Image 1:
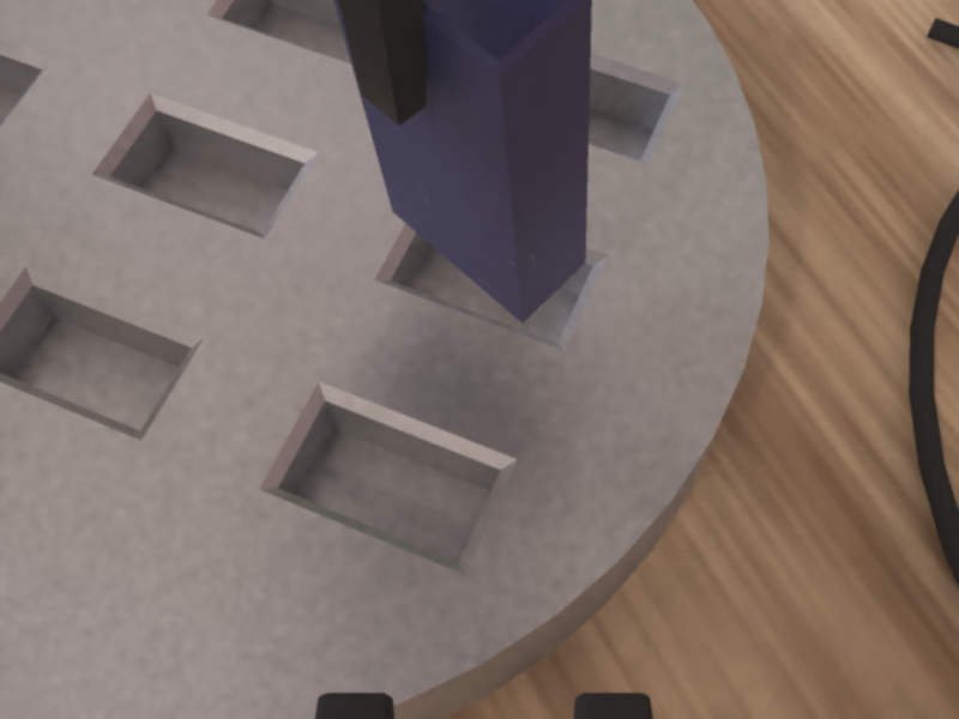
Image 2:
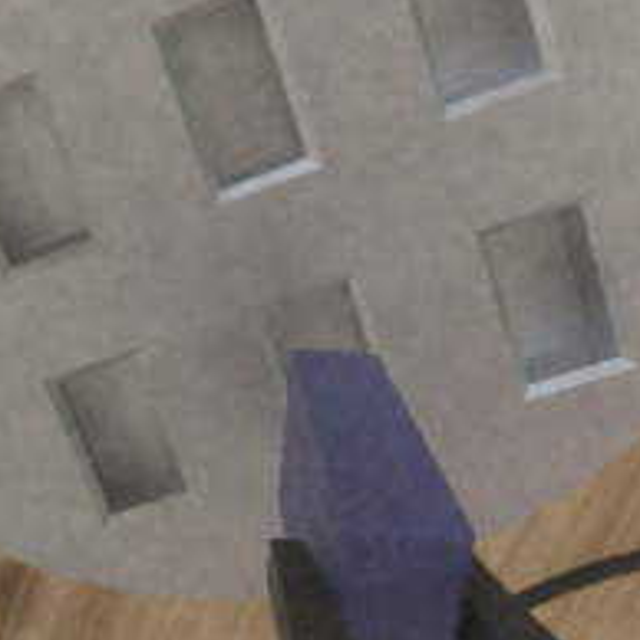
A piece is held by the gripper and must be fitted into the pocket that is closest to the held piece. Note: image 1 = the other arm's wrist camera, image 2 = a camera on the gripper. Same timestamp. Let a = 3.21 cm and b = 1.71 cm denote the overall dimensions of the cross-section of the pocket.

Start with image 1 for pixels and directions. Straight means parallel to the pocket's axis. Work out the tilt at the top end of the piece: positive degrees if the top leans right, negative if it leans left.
-4°
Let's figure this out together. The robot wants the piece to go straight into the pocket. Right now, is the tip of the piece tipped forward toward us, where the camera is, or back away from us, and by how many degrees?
Back away from us, 5 degrees.
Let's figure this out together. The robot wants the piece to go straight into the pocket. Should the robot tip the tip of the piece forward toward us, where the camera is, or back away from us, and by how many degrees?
Forward toward us, 5 degrees.
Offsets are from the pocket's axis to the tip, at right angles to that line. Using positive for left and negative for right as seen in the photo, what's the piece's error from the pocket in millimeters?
+0.8 mm
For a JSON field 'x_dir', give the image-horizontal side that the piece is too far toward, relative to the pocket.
left
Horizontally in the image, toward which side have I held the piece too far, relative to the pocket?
The left.
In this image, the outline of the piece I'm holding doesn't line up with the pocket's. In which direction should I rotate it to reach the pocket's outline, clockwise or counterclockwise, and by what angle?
Counterclockwise, 22°.
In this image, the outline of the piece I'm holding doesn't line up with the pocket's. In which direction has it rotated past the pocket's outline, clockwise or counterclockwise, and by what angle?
Clockwise, 22°.
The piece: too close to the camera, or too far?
Too close
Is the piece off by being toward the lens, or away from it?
Toward the lens, 6.3 mm.
